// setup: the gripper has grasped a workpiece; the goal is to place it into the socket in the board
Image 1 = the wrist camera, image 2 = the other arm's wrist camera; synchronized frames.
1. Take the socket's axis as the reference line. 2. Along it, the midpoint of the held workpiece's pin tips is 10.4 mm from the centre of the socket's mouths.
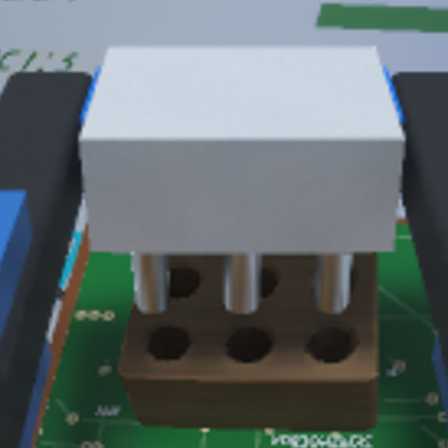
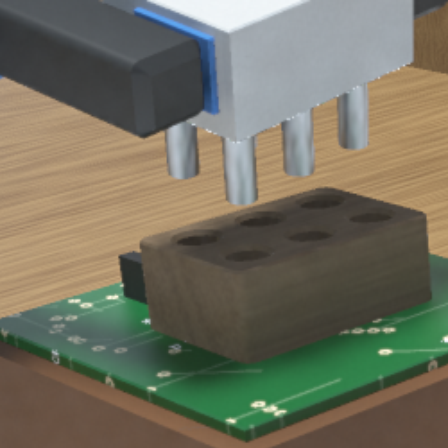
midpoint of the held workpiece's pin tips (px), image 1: [241, 275]
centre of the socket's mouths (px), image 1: [251, 309]
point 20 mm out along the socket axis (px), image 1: [235, 217]
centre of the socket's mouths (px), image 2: [284, 226]
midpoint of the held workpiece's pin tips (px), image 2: [270, 157]
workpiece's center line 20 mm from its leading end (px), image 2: [263, 31]
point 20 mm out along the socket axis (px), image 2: [272, 95]
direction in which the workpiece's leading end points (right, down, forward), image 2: [-0.05, 0.79, 0.61]
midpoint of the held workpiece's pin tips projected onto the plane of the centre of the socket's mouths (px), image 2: [276, 223]
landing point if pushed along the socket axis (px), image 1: [250, 320]
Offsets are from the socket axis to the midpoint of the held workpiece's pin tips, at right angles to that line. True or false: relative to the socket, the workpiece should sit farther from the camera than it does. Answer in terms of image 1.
True
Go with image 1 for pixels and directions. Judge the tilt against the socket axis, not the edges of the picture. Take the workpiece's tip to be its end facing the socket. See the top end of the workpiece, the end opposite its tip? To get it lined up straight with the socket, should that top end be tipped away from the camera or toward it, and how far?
Toward the camera, 10 degrees.
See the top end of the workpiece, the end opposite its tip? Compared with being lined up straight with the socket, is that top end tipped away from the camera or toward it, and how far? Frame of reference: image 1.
Away from the camera, 10 degrees.
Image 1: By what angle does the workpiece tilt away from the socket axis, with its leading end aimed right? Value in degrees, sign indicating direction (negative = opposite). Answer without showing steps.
-8
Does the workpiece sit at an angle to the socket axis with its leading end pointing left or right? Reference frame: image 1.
left
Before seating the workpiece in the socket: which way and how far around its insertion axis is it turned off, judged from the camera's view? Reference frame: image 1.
counterclockwise 6°
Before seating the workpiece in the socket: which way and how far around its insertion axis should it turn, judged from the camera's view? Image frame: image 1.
clockwise 6°
